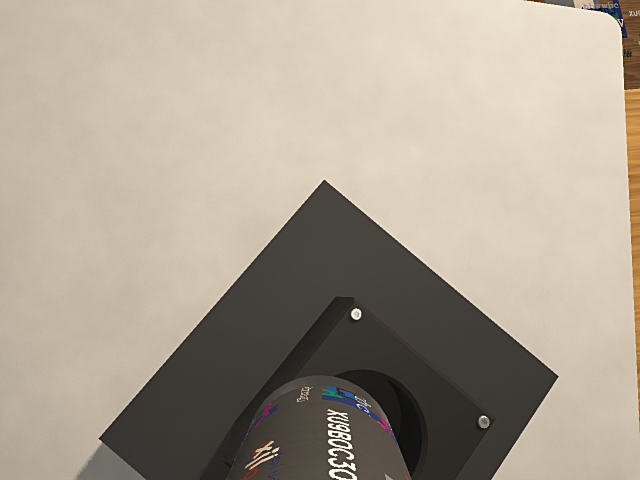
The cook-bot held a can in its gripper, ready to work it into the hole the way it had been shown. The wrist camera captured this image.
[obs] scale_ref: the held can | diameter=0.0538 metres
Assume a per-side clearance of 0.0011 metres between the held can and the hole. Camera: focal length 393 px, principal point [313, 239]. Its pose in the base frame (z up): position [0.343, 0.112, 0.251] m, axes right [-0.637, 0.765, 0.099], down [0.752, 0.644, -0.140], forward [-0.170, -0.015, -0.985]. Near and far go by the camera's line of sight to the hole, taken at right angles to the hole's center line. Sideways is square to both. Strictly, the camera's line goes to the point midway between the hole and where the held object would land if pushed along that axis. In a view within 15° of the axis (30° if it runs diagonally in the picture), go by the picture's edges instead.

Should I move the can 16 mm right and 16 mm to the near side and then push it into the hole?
No. That move goes the wrong way. Swing the can's rear end 9° right and 2° to the near side, pivoting on its leading end. Shift the can 16 mm right and 16 mm to the far side. Then guide it straight in.
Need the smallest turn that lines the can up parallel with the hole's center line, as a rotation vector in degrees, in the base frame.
[-2, -9, 0]
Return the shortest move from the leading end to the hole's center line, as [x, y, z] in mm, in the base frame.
[-7.9, 21.6, 0.0]
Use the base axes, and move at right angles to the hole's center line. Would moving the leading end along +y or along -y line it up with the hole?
+y
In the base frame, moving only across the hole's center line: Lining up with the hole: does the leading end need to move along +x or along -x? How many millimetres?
8 mm -x
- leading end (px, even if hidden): [320, 448]
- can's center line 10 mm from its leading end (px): [319, 462]
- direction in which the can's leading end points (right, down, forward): [0.02, 0.04, 1.00]
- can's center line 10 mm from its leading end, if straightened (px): [323, 459]
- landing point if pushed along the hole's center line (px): [312, 423]
